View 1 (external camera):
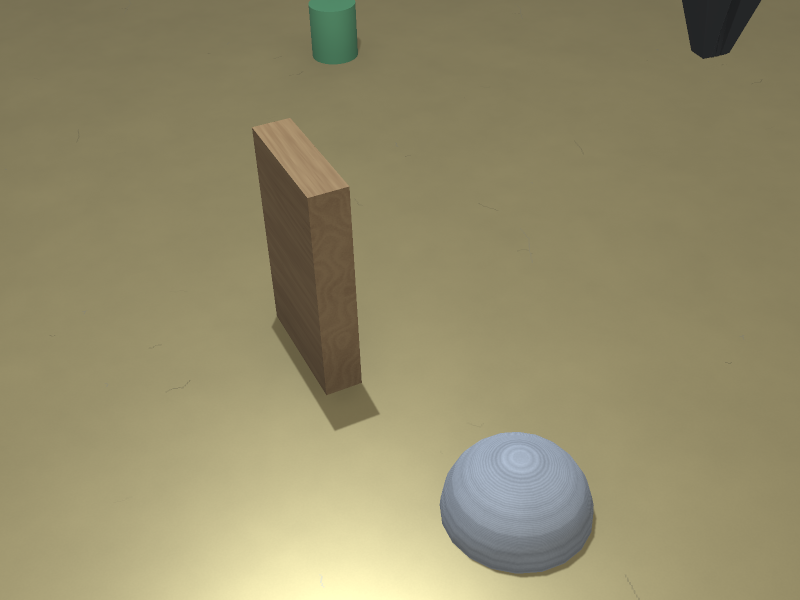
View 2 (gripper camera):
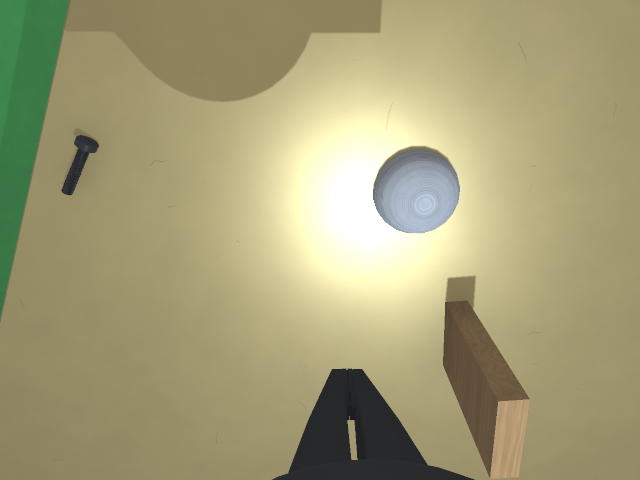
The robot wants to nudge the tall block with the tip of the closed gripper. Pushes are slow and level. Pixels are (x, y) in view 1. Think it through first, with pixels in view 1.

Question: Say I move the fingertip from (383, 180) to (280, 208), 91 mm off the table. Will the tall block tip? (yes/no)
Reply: Center of mass: (308, 259)
The push is 91 mm up, and the edge of the base is 10 mm past the center of mass.
Tipping takes table friction over about 0.1, and most tables have more.
Answer: yes
